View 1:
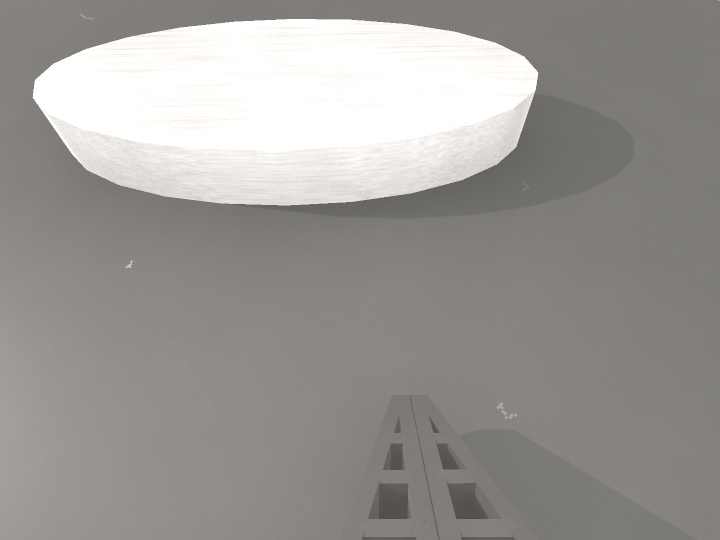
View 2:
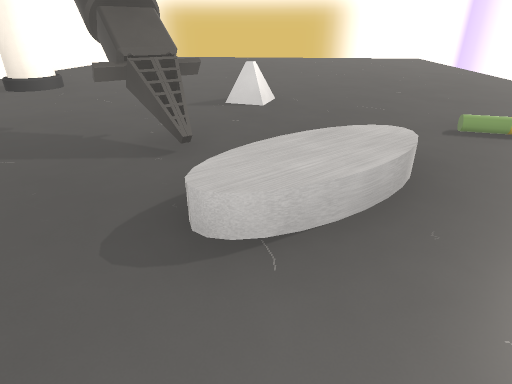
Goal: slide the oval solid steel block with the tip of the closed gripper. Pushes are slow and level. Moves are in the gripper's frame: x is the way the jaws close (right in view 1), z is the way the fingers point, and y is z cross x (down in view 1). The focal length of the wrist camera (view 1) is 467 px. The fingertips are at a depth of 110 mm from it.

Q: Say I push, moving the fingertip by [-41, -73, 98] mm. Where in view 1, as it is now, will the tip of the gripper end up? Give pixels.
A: [282, 91]

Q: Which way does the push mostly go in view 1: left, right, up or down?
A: up

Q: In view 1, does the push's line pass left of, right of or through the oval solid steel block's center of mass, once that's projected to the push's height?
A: Through it

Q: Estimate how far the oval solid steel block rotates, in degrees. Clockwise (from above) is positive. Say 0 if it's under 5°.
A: 0
